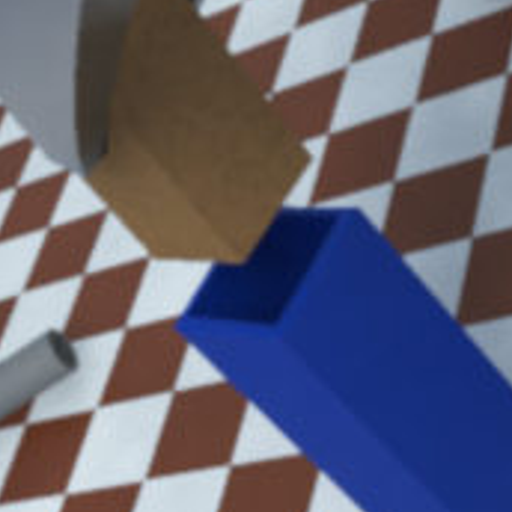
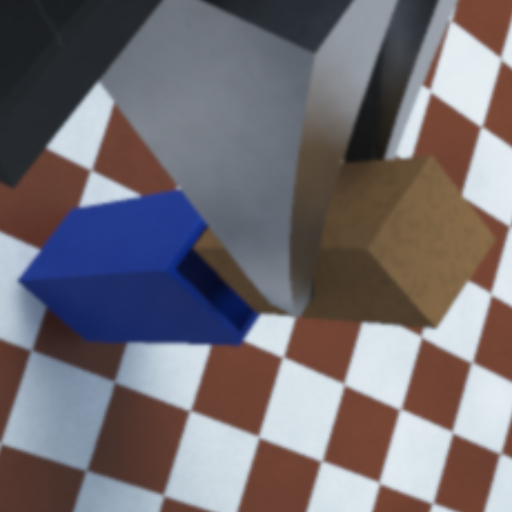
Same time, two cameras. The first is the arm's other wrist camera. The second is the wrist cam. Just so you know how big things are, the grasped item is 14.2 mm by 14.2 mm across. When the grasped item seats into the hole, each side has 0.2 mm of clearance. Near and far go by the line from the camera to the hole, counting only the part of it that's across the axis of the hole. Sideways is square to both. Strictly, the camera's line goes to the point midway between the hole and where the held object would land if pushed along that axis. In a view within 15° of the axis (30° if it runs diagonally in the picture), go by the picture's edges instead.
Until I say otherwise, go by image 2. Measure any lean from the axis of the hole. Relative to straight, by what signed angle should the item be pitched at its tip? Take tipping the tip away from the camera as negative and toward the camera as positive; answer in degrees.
+2°
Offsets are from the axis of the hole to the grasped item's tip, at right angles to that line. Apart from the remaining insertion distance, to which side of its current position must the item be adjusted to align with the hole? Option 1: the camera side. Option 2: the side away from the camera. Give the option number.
2
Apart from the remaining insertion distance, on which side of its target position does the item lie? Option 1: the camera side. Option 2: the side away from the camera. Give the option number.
1
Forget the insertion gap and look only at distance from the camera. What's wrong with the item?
Too close to the camera.
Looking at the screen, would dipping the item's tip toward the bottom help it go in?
Yes
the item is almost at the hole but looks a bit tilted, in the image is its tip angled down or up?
its tip is angled up.
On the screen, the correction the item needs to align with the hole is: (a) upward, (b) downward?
(b) downward
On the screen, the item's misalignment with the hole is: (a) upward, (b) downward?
(a) upward
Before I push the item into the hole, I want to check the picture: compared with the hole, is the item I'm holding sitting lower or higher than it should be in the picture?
higher
